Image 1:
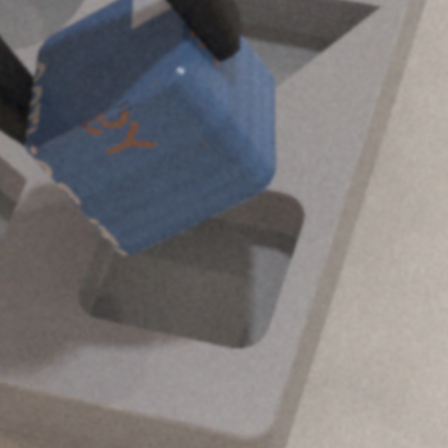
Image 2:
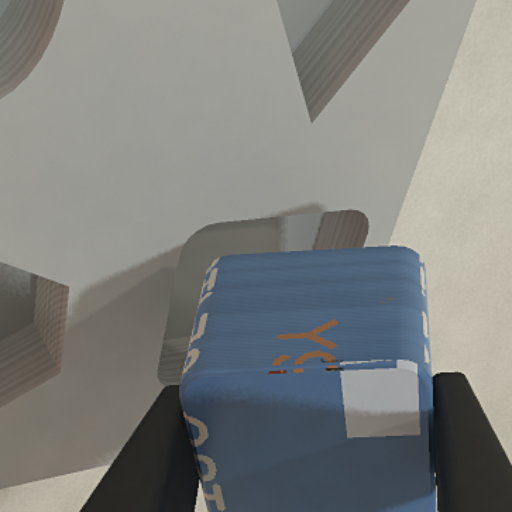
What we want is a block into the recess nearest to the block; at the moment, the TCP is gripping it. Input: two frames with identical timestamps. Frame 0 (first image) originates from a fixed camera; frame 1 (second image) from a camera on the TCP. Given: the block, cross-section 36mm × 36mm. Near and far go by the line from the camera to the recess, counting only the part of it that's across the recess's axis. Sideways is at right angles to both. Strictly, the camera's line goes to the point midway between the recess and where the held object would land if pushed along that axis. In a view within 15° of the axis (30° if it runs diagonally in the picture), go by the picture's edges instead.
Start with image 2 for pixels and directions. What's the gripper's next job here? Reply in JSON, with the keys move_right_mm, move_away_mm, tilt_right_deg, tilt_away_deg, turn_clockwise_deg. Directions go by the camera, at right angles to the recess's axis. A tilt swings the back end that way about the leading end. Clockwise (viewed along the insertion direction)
{"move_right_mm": -4.9, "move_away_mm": 5.9, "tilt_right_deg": 23, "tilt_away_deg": 24, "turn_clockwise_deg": 19}
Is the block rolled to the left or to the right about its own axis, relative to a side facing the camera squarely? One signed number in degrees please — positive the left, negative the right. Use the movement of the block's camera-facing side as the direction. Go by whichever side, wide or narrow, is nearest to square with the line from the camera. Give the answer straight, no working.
9
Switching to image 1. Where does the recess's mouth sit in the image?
(192, 254)
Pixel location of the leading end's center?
(198, 165)
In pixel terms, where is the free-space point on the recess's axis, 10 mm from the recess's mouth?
(189, 224)
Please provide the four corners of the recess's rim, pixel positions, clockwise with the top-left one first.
(129, 160), (312, 198), (260, 354), (69, 312)
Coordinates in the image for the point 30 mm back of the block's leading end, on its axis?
(109, 60)
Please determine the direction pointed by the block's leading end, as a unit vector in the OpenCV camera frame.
[0.56, 0.63, 0.54]
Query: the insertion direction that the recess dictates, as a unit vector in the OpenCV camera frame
[0.06, 0.58, 0.81]
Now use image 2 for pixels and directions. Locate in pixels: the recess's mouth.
(263, 302)
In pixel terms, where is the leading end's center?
(322, 337)
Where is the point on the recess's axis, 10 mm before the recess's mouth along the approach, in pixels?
(288, 336)
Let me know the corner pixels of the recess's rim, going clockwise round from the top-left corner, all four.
(185, 225), (376, 206), (324, 361), (152, 394)
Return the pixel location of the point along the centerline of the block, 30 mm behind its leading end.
(314, 457)
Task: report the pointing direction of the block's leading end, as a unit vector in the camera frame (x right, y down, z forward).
[0.03, -0.67, 0.74]
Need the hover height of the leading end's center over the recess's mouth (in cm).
1.9 cm
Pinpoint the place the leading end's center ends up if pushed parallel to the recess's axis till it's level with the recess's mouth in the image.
(272, 269)
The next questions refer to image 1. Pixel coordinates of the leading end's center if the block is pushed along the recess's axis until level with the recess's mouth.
(203, 224)
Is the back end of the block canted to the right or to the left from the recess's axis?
left
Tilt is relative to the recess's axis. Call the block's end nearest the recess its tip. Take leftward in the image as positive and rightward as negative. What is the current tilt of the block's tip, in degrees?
-30°
